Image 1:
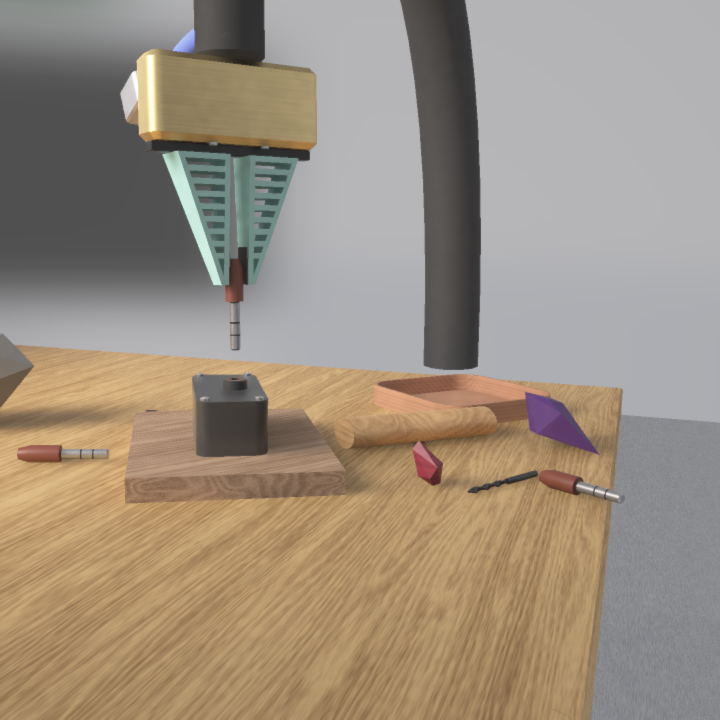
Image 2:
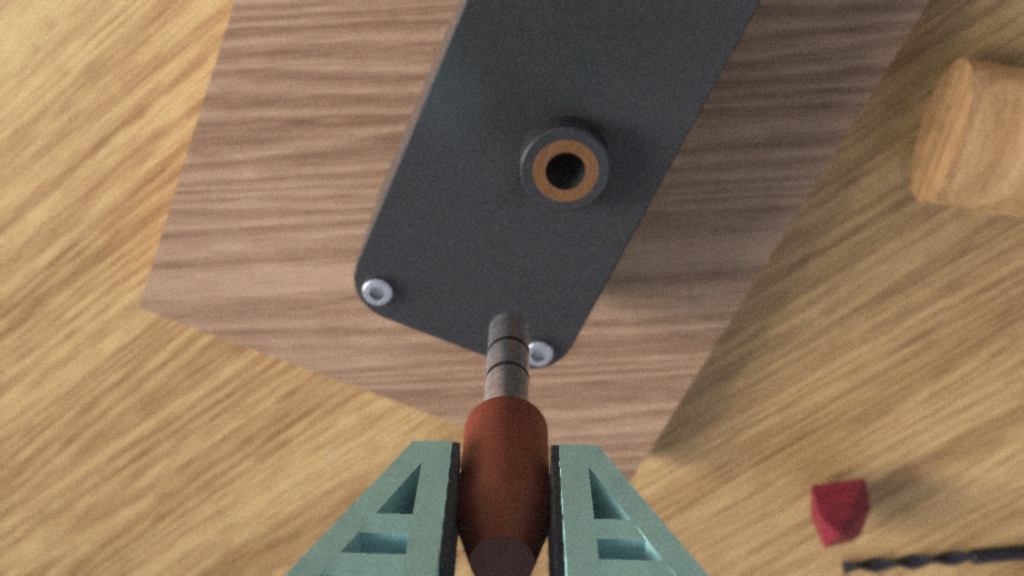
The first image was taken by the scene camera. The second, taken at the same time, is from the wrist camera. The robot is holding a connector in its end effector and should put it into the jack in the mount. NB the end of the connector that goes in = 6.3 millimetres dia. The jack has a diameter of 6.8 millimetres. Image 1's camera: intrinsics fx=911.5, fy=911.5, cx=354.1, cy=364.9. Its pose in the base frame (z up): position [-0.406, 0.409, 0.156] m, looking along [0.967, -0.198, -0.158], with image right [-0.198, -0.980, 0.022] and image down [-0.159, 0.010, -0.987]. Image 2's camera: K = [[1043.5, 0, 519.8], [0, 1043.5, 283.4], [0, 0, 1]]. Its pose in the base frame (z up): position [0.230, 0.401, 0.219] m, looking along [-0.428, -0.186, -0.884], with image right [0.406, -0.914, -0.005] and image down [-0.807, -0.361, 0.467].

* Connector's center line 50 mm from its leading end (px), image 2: [503, 527]
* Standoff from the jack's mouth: 22 mm
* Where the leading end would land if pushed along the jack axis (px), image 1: [235, 384]
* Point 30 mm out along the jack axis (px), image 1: [235, 332]
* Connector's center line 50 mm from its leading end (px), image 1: [233, 268]
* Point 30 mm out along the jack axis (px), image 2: [572, 248]
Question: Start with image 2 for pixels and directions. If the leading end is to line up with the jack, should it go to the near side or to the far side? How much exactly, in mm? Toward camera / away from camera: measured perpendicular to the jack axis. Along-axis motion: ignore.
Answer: Near side, 18 mm
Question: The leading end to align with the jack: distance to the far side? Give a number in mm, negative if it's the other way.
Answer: -18
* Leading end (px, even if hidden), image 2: [509, 326]
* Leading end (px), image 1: [235, 350]
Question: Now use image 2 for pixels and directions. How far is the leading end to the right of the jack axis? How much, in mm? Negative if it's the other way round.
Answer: -10
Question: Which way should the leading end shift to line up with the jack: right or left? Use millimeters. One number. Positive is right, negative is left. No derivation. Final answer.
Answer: 10
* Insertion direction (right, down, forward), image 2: [0.00, -0.47, 0.88]
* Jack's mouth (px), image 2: [565, 171]
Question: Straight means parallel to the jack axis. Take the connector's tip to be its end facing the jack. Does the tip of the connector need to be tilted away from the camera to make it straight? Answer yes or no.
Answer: no
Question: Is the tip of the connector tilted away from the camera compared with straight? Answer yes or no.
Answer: yes
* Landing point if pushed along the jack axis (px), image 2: [511, 265]
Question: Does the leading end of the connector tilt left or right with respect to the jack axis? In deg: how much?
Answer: 0 degrees
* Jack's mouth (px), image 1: [235, 379]
